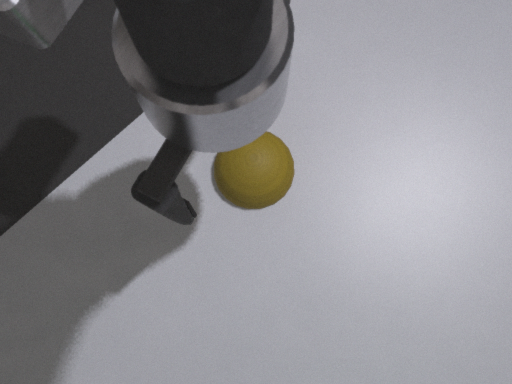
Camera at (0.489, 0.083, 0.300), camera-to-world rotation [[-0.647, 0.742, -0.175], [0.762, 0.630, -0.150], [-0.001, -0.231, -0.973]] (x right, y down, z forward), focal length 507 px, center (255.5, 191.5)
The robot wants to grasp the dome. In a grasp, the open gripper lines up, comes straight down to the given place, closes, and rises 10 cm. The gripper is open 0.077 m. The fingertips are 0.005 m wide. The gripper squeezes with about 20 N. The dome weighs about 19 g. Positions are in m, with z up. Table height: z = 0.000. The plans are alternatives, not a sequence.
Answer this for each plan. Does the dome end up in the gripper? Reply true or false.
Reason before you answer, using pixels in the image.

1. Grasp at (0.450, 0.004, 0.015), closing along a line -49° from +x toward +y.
Open fingertips: (130, 172) and (261, 170)
Their height above the table: 0.015 m
Way in: a finger hits the dome at (262, 162).
Answer: false

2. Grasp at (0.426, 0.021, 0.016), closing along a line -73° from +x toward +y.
Open fingertips: (185, 133) and (306, 183)
Their height above the table: 0.016 m
Way in: clear.
The fingers overlap it by 0.009 m from their tips.
They meet a corner or a slope.
That's too steep for friction to hold.
Answer: false
